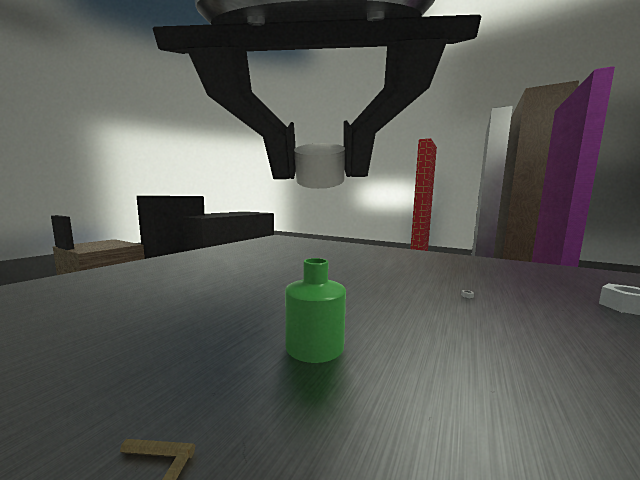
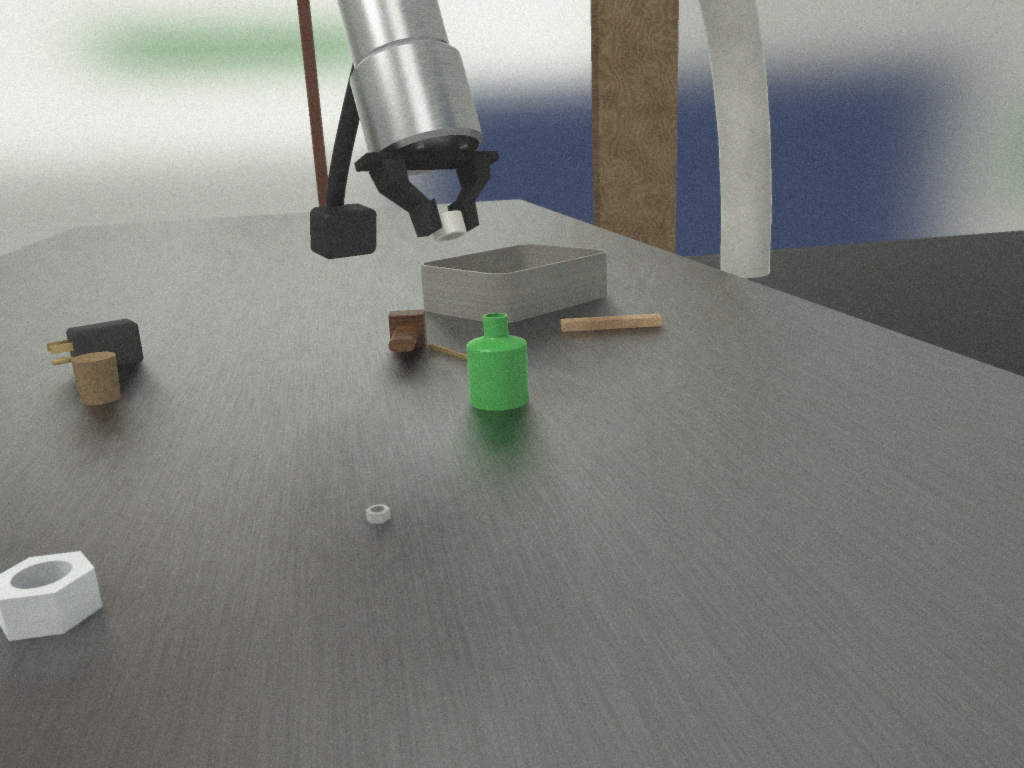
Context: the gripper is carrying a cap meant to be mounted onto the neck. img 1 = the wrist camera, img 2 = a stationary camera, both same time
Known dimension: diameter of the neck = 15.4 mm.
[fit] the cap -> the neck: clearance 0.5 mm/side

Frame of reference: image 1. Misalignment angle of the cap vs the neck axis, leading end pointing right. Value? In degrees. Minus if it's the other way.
+3
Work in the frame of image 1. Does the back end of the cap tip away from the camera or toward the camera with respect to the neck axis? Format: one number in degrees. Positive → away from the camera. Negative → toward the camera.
-22
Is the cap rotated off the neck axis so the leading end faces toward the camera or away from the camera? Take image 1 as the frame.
away
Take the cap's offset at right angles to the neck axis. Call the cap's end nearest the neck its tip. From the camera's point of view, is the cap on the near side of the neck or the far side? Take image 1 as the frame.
The near side.
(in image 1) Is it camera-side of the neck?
Yes.
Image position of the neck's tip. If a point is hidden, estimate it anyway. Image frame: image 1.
(316, 260)
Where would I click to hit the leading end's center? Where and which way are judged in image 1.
(320, 180)
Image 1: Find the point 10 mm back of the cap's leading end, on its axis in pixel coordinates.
(319, 157)
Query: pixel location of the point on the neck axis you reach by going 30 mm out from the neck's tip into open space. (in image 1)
(316, 212)
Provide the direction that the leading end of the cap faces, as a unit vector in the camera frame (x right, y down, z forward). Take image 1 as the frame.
[0.03, 0.85, 0.53]
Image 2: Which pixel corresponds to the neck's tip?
(495, 315)
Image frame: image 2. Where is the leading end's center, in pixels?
(450, 236)
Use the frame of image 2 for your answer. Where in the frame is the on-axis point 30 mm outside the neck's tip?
(492, 267)
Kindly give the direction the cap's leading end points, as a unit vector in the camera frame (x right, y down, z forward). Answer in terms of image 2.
[0.26, 0.97, -0.03]
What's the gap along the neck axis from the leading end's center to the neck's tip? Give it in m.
0.046 m
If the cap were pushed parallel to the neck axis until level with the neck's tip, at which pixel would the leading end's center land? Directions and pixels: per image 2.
(455, 307)
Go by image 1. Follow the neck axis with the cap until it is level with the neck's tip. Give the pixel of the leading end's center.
(318, 280)
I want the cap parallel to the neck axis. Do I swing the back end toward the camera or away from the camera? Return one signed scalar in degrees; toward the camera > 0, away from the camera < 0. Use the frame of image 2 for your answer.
+19
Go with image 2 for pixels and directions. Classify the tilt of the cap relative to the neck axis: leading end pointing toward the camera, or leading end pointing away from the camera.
toward
